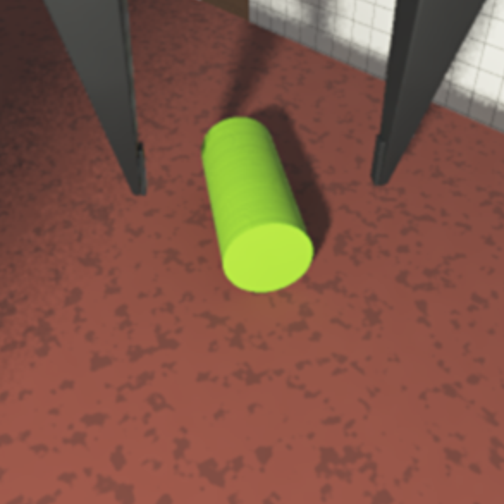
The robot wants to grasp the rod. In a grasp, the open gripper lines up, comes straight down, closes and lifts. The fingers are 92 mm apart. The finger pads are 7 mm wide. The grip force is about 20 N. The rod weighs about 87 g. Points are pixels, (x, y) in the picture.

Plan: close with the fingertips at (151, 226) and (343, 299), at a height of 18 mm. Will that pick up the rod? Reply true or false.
false
